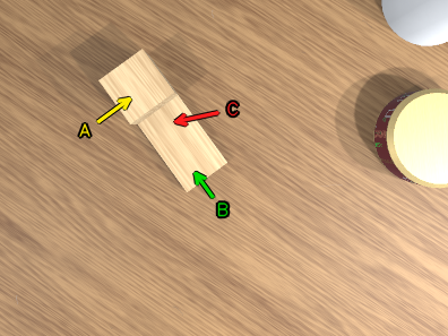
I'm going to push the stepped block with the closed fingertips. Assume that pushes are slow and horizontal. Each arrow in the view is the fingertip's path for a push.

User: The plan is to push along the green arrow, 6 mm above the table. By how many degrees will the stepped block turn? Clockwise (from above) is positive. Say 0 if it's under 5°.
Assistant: 0
